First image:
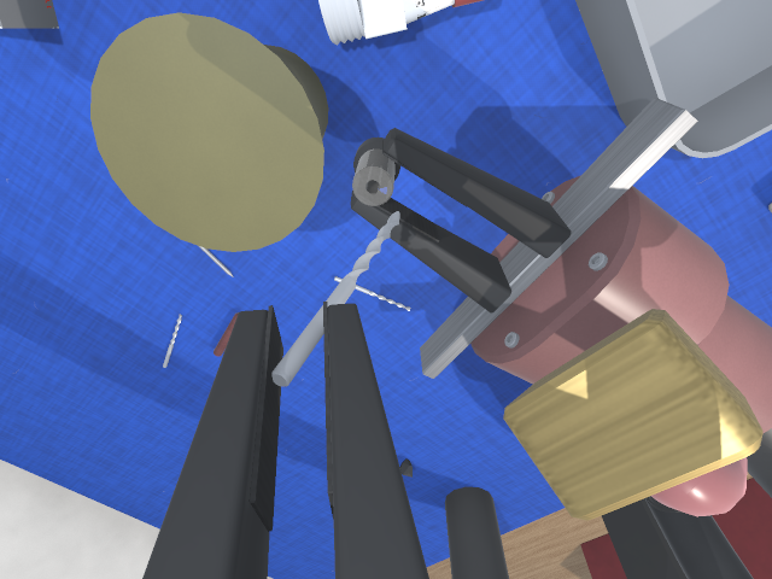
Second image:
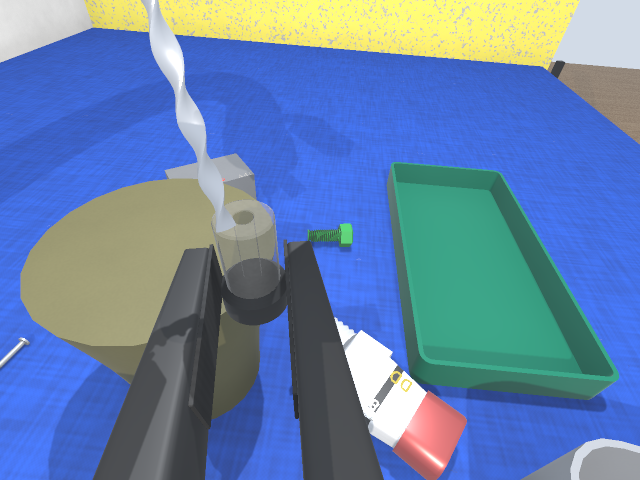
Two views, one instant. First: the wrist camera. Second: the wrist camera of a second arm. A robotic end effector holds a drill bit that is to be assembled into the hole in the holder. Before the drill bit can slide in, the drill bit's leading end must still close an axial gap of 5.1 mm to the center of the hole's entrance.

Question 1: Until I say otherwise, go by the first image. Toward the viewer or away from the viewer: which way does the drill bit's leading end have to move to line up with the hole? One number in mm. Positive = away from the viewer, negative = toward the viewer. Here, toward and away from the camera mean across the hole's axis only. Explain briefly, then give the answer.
The first image: leading end at (397, 216), hole at (372, 187)
The second image: leading end at (226, 228), hole at (243, 217)
Let g be the gap along the axis, d the offset away from the first image's camera, and s the offset to the right in the first image
s ≈ 7.1 mm
In the first image it looks 5.8 mm out along the axis: 0.36 g + 0.93 d - 0.08 s = 5.8
In the second image it looks -1.2 mm out along the axis: 0.78 g - 0.19 d - 0.6 s = -1.2
Solving: g = 5.1 mm, d = 4.9 mm
Final answer: -4.9
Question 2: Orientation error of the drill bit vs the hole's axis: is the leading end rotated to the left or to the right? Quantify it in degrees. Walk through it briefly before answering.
Leading end at (397, 216)
50 mm back along its center line: (308, 340)
If it were straight, that would be at (391, 351)
The difference has a component of 84.7 px to the left
At about 6.35 px/mm, that's 84.7 / 6.35 = 13.3 mm
Its tail end leans asin(13.3 / 50) = 15° that way, so its leading end points to the right
Final answer: Right, 15°
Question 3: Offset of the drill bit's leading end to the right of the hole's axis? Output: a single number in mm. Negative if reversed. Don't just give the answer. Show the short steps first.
Leading end at (397, 216), hole at (372, 187)
Gap along the axis ≈ 5.1 mm
Pushed straight in, it lands at (397, 208)
Its miss has a component of 27.1 px to the right
Scale that way ≈ 3.82 px/mm
Offset = 27.1 / 3.82 = 7.1 mm
Final answer: 7.1
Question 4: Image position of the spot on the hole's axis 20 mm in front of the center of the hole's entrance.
(366, 220)
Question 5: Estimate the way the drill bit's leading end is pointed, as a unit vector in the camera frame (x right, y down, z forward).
[0.31, -0.54, 0.79]
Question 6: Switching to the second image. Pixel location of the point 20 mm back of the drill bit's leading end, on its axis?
(174, 73)
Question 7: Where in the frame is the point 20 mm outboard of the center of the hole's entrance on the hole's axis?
(222, 98)
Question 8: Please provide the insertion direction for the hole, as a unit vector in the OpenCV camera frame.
[-0.02, 0.73, 0.69]
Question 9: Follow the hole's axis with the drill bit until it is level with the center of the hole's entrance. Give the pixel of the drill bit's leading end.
(231, 253)
